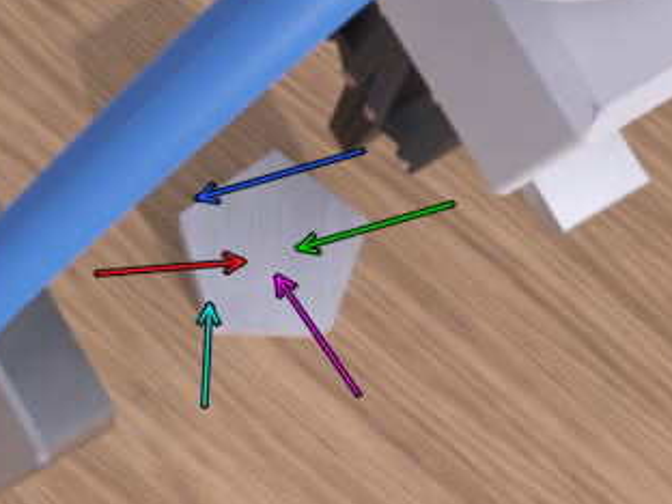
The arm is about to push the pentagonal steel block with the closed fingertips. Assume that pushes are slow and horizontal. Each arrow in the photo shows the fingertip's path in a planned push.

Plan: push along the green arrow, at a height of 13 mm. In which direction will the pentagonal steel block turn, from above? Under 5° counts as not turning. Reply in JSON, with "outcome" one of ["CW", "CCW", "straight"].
{"outcome": "straight"}

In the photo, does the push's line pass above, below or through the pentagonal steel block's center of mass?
Through it

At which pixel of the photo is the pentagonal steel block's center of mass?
(268, 256)

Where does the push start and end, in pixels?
From (452, 203) to (298, 248)
